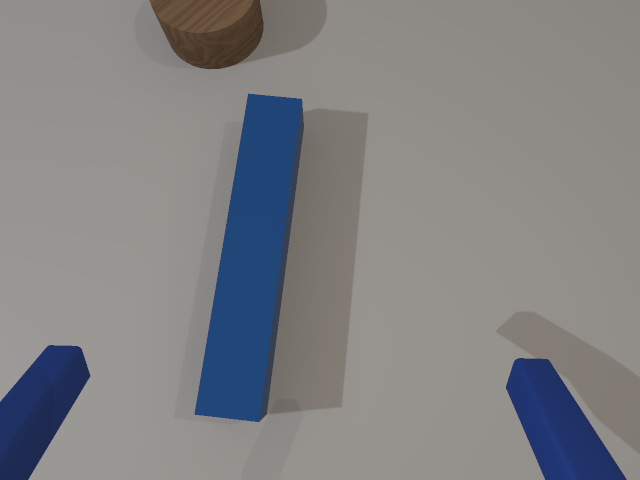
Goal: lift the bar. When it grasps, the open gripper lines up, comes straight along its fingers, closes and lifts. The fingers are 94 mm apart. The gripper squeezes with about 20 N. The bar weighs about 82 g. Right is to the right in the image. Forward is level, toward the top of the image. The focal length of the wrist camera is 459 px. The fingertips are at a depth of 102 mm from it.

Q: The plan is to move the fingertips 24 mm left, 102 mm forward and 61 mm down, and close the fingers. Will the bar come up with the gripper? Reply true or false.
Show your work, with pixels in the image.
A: Open fingertips: (134, 103) and (364, 109)
Their height above the table: 46 mm
Way in: clear.
Between the pads: nothing. They close 23 mm to the side of it.
Answer: false
